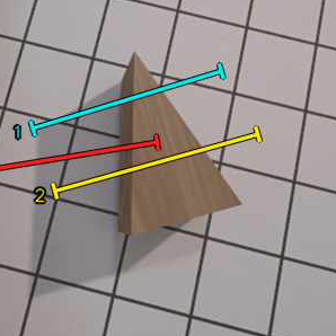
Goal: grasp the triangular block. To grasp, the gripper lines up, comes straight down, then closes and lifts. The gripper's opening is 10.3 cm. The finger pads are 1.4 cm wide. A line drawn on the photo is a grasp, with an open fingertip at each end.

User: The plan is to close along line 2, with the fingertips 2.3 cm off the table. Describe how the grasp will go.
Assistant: It's held firmly, and lifts cleanly.
